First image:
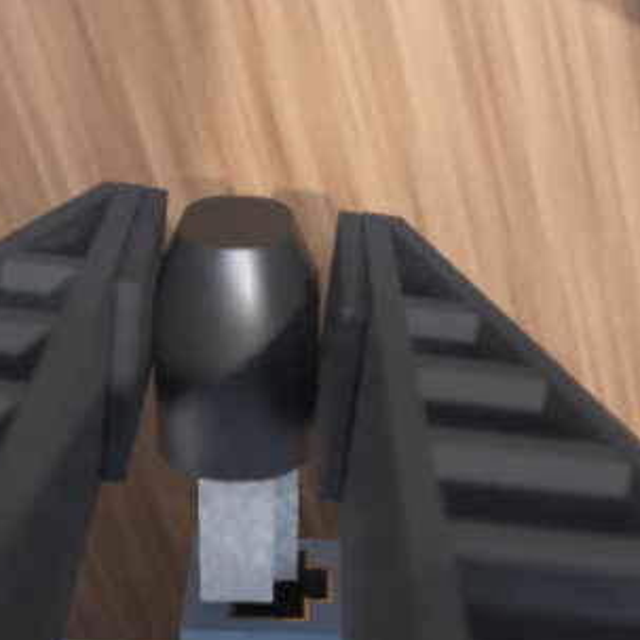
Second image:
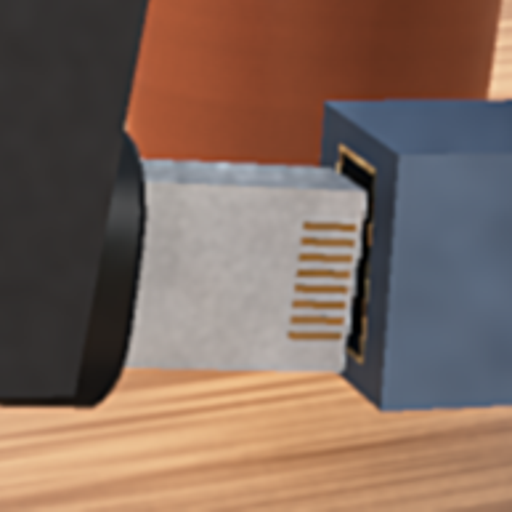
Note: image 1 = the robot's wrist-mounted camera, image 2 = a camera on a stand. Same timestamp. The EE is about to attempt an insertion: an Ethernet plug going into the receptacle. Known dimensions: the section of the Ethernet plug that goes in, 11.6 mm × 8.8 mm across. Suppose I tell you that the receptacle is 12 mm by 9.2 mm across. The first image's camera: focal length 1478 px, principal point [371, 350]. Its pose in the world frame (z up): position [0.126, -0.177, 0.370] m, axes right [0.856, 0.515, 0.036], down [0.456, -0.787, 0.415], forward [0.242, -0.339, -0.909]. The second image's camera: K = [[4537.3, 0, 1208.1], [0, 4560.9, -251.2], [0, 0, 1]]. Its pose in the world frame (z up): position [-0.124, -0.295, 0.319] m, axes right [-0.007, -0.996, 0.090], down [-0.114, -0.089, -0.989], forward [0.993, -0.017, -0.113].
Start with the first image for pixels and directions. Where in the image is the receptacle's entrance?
[269, 582]

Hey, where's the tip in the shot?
[239, 565]

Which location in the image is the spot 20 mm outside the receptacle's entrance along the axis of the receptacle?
[276, 397]

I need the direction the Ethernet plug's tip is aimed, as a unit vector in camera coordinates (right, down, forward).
[-0.04, 0.88, 0.48]

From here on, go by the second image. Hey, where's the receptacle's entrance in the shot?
[351, 253]

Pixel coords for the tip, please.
[339, 269]

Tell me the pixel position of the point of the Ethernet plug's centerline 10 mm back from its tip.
[186, 264]

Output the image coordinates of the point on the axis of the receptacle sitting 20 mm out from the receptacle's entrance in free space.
[39, 262]

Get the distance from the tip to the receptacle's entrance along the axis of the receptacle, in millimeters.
1.7 mm

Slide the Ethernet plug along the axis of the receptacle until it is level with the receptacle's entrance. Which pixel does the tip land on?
[365, 268]

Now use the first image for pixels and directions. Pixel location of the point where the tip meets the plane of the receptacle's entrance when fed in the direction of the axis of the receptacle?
[239, 580]

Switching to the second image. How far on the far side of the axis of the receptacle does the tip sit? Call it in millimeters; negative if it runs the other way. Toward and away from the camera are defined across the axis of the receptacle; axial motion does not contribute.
-2.8

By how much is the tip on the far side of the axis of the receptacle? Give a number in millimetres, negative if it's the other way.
-2.8

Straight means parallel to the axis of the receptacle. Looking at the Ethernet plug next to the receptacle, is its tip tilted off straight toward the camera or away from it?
Its tip is tilted off away from the camera.

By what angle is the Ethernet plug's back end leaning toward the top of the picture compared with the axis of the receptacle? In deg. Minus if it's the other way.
3

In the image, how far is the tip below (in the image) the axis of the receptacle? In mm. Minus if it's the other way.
1.0

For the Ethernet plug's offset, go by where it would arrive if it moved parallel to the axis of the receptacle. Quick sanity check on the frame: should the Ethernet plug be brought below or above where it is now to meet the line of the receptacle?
Above

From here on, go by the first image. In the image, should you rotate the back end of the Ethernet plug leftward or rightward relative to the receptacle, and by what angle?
Rightward, 2°

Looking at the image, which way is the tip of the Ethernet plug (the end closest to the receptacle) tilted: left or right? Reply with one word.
right
